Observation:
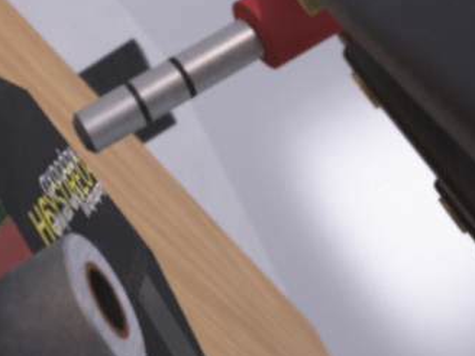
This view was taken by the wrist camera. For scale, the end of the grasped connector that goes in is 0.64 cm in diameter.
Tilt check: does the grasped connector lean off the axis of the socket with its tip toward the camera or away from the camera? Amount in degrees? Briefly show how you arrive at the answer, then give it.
If it were straight, the grasped connector would be seen about 75° from end-on
It's seen about 95° from end-on
Its tail end leans 95 - 75 = 20° away from the camera, so its tip points toward the camera
Final answer: Toward, 20 degrees
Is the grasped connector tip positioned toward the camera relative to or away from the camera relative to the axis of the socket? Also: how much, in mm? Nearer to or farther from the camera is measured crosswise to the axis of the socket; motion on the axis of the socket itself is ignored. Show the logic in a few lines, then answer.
Tip at (79, 136), socket at (106, 299)
Gap along the axis ≈ 0.9 mm
Pushed straight in, it lands at (74, 139)
Its miss has a component of 48.8 px away from the camera
Scale that way ≈ 2.26 px/mm
Offset = 48.8 / 2.26 = 21.6 mm
Final answer: Away, 21.6 mm
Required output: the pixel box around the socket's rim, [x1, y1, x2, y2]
[88, 268, 124, 331]
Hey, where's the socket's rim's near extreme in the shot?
(99, 307)
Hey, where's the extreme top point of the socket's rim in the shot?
(90, 269)
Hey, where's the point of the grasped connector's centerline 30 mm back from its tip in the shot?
(255, 35)
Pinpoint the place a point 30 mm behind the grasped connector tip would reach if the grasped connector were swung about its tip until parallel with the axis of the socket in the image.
(259, 21)
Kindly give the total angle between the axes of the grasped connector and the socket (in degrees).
20 degrees
